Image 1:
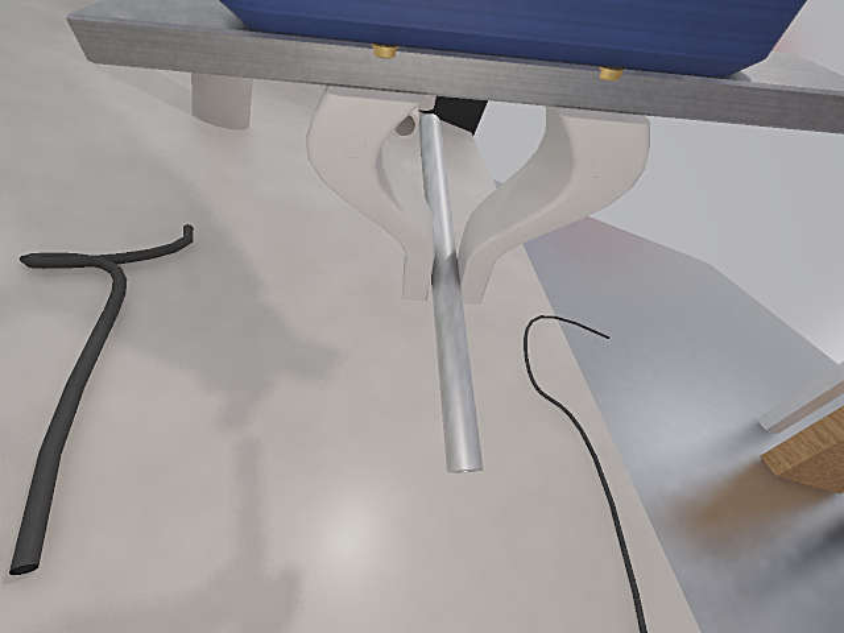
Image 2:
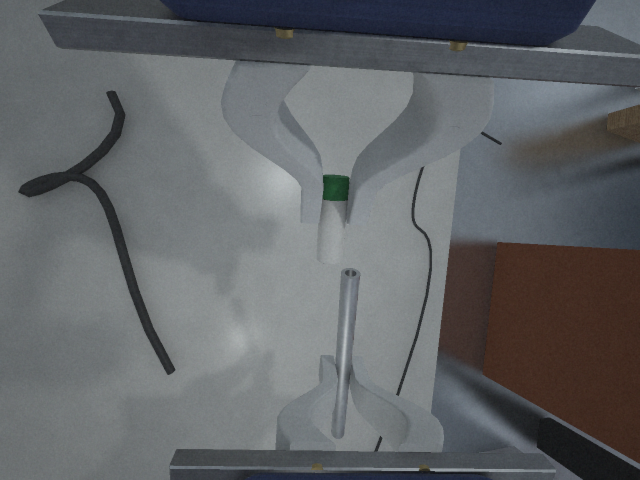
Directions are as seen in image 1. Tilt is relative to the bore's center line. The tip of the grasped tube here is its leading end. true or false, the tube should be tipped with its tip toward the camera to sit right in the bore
false
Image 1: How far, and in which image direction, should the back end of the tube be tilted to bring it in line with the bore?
2° to the left
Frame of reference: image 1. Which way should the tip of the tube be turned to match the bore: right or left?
Right
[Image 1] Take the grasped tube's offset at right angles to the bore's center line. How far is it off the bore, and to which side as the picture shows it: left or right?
9.1 mm to the right
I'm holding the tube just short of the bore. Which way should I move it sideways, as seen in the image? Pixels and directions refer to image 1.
Left.
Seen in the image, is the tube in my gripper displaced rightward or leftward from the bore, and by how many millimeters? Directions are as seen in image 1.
Rightward, 9.1 mm
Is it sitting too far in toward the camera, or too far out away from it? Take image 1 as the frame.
Too far in toward the camera
